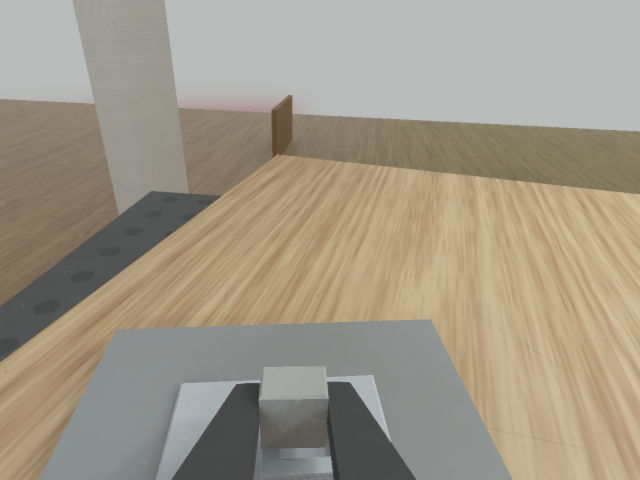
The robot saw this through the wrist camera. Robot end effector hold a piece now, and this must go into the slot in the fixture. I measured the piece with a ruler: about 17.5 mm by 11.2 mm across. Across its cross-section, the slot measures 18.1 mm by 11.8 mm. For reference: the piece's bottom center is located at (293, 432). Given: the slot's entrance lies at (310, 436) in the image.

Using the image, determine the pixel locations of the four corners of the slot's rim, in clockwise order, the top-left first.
(279, 420), (338, 417), (344, 453), (279, 457)

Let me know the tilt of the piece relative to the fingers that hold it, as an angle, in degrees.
73.1

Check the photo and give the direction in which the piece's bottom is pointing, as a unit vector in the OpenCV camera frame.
[-0.03, 0.88, 0.47]

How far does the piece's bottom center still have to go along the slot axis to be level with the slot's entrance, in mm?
3 mm

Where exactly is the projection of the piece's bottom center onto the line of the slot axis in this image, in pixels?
(310, 429)

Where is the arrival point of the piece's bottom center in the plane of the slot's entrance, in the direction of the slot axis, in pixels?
(293, 439)

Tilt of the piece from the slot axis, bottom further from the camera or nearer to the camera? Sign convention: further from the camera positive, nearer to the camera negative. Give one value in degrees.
-0.1

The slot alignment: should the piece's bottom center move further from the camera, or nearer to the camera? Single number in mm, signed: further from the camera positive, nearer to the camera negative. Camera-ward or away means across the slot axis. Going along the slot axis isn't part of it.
1

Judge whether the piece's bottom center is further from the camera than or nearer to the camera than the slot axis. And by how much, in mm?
1 mm nearer
